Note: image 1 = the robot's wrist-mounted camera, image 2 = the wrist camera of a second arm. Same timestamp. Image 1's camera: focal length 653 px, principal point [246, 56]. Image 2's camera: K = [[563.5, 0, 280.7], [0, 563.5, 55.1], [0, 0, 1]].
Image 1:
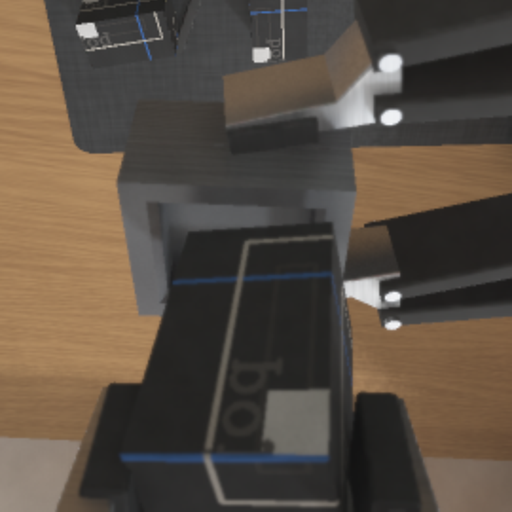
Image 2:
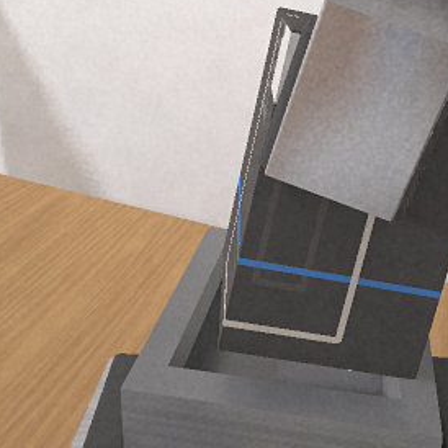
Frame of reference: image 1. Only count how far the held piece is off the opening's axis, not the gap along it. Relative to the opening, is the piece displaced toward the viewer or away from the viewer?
Toward the viewer

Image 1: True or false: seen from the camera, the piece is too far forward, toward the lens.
True

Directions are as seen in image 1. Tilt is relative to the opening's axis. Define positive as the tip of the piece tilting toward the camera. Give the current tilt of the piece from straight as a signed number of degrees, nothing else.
-11.0

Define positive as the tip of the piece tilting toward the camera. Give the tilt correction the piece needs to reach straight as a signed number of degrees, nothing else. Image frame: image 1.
11.0

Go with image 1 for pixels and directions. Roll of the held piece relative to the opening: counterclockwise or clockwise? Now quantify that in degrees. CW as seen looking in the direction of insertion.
12.6° counterclockwise

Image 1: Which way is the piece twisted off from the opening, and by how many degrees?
Counterclockwise, 12.6°

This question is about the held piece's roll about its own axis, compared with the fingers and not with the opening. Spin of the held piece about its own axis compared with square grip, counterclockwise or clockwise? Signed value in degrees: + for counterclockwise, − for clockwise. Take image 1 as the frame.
12.1

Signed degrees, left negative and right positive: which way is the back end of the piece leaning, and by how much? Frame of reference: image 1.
-5.2°

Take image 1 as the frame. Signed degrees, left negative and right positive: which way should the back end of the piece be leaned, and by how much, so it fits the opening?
+5.2°

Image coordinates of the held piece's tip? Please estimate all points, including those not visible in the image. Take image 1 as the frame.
[272, 280]

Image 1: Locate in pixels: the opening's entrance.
[236, 260]

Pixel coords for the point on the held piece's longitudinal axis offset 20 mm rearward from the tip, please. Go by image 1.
[262, 354]

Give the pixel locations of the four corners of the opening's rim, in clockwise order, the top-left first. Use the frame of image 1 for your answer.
[155, 208], [316, 214], [306, 305], [166, 299]

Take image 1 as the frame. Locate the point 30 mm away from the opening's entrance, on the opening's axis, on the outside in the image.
[227, 386]

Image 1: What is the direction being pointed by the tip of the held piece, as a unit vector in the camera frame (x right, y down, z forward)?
[0.13, -0.44, 0.89]

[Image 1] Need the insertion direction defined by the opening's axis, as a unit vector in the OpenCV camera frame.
[0.04, -0.61, 0.79]

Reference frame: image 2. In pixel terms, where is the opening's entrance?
[296, 305]

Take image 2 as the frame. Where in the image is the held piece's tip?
[306, 304]

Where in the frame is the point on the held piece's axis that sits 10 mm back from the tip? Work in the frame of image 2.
[319, 255]

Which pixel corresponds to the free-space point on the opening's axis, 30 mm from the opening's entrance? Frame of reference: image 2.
[299, 168]

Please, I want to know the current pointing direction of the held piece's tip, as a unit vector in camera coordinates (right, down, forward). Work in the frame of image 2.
[-0.22, 0.96, 0.17]

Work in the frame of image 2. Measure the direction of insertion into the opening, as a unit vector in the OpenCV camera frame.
[-0.02, 0.97, 0.23]

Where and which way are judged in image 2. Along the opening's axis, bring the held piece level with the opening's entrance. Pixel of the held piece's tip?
[305, 337]

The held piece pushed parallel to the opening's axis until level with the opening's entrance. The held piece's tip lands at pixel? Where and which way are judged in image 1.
[272, 254]

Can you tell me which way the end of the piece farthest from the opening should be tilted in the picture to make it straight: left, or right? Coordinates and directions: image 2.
Left
